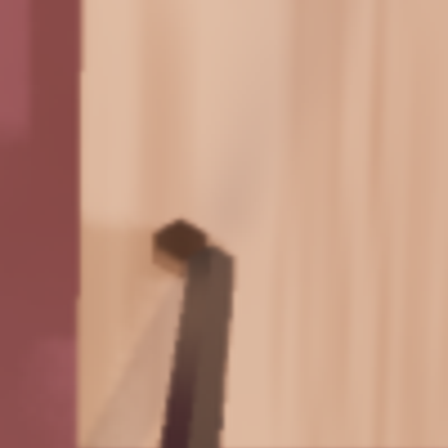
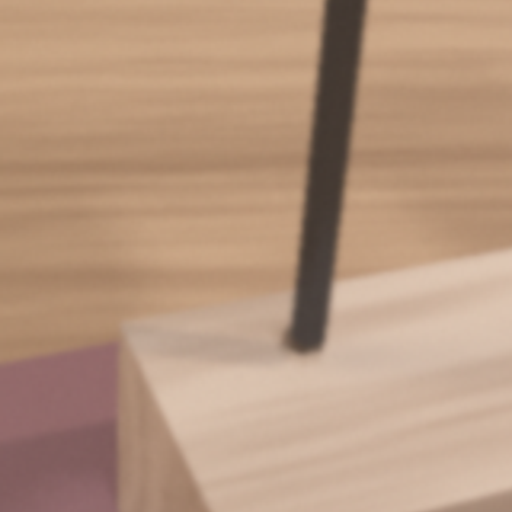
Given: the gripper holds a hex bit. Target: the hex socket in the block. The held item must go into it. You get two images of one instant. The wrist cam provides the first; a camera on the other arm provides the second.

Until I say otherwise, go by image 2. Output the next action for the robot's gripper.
Move the hex bit 2.4 mm to the far side. Then slide it straight in.
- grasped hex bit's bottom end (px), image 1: (212, 268)
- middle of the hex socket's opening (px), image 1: (180, 247)
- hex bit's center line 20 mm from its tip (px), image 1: (201, 362)
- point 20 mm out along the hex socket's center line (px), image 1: (164, 337)
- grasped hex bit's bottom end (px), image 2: (308, 336)
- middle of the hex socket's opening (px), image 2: (303, 339)
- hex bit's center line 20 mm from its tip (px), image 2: (330, 144)
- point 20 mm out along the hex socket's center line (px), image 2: (324, 154)
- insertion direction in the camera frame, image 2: [-0.05, 0.77, 0.63]
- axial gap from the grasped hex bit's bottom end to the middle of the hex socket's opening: 2.5 mm
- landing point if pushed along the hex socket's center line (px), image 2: (305, 357)
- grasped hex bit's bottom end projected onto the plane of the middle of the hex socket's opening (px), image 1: (213, 258)
